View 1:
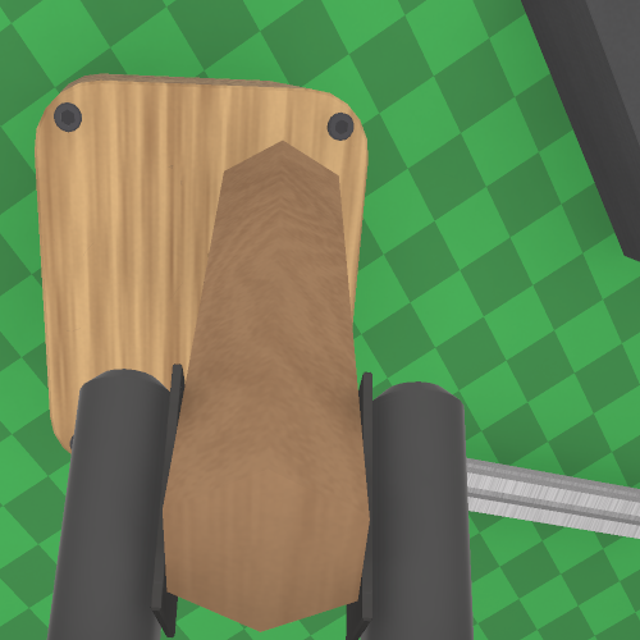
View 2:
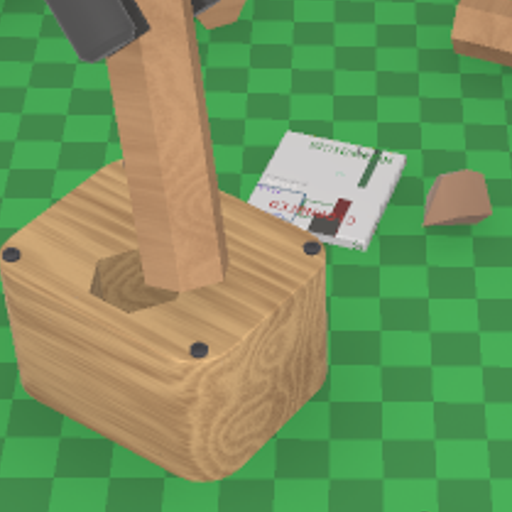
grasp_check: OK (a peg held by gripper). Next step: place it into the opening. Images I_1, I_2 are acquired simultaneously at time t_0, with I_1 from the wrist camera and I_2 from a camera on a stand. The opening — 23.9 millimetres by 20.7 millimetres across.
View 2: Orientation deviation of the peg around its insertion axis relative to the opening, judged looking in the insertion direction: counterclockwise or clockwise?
counterclockwise

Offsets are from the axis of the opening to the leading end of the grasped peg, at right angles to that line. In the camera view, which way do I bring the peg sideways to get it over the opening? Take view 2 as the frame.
To the left

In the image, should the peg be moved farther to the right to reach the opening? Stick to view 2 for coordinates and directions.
No

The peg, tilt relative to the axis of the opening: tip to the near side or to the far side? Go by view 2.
Near side

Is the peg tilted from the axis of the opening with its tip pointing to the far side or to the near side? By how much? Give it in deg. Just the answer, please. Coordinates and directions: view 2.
17° to the near side

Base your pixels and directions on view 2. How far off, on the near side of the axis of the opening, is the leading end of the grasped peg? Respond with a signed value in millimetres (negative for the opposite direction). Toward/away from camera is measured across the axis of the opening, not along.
10.5

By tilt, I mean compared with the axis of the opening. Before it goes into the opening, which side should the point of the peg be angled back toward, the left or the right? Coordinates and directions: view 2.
It should be angled back toward the left.
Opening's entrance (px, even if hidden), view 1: [265, 288]
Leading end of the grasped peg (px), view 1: [279, 205]
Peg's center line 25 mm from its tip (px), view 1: [276, 279]
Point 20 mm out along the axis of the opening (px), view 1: [287, 319]
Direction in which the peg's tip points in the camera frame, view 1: [0.04, -0.63, 0.77]
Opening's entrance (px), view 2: [137, 279]
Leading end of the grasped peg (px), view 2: [187, 273]
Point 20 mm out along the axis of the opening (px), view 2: [129, 213]
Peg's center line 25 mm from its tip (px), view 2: [171, 170]
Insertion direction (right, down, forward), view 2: [-0.07, 0.68, 0.73]
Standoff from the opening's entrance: 9.9 mm
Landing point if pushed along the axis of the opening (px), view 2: [190, 305]
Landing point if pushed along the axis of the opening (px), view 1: [269, 196]
